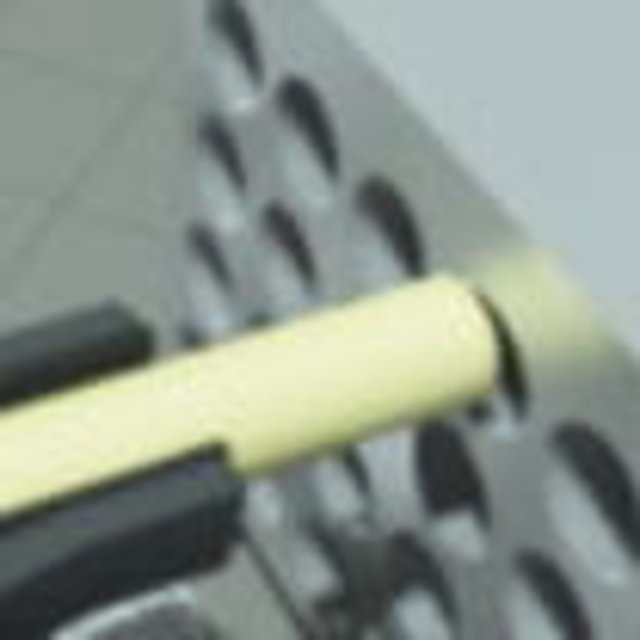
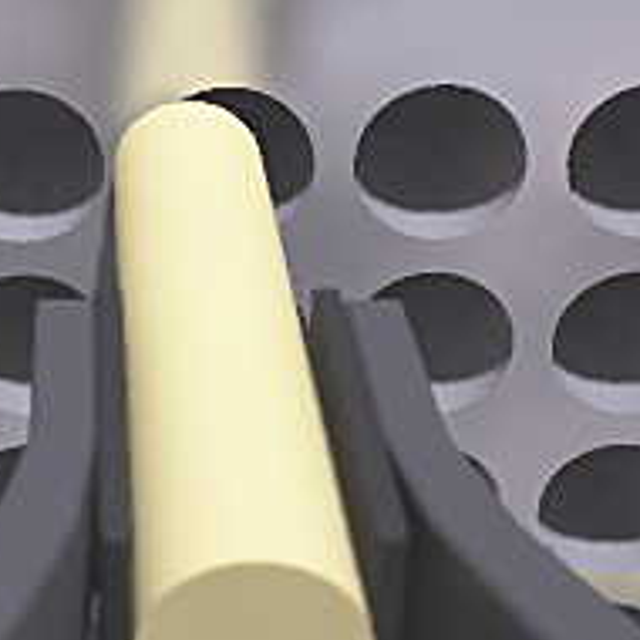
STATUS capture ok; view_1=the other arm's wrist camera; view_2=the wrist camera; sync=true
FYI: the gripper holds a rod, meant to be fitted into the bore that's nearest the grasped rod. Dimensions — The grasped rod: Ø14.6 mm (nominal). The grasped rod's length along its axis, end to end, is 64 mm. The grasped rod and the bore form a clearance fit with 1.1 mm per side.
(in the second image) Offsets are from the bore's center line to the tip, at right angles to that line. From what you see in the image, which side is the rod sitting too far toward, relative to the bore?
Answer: The left

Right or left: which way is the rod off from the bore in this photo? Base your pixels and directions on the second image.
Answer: It's off to the left.

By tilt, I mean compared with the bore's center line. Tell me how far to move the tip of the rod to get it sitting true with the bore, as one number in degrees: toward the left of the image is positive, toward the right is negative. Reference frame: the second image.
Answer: -2°

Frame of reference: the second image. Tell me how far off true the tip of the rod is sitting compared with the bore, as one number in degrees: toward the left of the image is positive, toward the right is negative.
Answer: 2°
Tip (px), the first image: x=456, y=340
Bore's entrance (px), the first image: x=482, y=363
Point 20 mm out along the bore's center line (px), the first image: x=321, y=411
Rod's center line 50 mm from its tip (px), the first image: x=43, y=478
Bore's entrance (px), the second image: x=228, y=164
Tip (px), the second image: x=187, y=169
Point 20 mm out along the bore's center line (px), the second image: x=240, y=270
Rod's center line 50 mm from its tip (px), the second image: x=232, y=506
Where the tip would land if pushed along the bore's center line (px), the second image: x=187, y=166
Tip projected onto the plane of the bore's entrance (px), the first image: x=462, y=338
